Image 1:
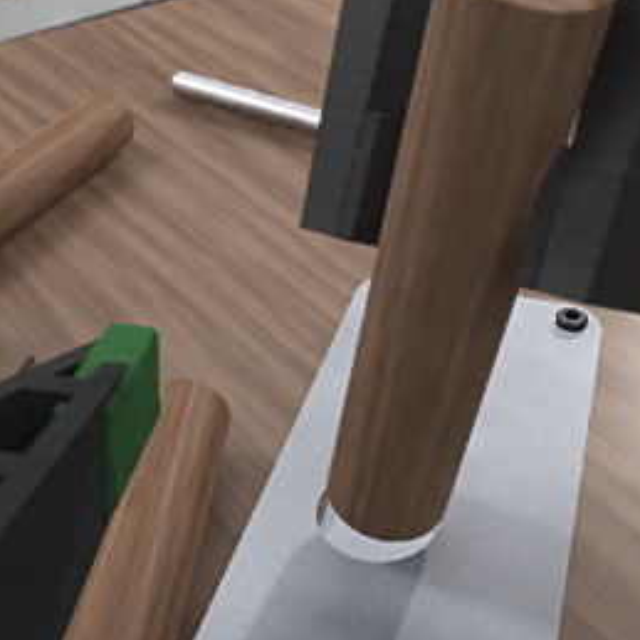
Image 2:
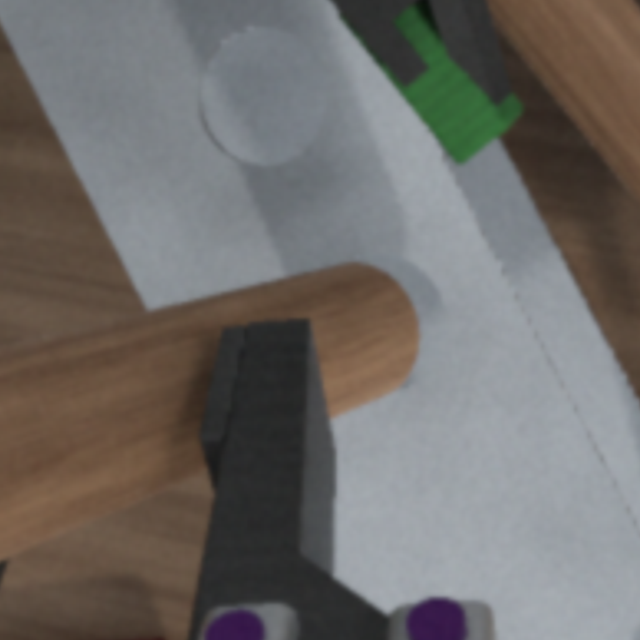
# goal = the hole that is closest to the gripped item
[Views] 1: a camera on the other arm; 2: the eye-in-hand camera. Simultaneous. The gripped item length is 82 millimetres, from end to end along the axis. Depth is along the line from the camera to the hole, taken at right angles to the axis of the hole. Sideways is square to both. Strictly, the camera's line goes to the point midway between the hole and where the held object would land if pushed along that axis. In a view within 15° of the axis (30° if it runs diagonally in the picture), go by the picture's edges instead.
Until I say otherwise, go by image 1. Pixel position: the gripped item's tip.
(387, 490)
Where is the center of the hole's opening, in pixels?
(377, 513)
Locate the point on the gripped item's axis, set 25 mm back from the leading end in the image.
(420, 369)
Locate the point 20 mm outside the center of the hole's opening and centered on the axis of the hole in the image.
(380, 409)
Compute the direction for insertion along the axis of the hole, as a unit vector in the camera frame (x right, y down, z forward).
[-0.01, 0.85, 0.53]
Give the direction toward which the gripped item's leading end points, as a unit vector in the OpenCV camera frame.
[-0.15, 0.77, 0.62]
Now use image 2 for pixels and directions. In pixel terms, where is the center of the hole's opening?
(379, 322)
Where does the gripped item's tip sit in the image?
(357, 331)
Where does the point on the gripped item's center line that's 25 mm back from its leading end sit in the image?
(251, 367)
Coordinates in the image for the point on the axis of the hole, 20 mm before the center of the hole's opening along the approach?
(329, 346)
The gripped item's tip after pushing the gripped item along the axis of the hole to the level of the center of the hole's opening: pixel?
(369, 325)
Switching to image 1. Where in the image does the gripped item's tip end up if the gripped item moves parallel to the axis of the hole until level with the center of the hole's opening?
(386, 516)
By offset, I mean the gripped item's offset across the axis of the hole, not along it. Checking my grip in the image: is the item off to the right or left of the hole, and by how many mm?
Right, 1.3 mm
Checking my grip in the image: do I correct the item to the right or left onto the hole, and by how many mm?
Left, 1.3 mm
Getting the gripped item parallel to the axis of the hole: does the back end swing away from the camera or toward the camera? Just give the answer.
Away
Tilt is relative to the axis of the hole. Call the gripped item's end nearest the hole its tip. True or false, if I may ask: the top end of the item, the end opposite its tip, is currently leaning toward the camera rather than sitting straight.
True
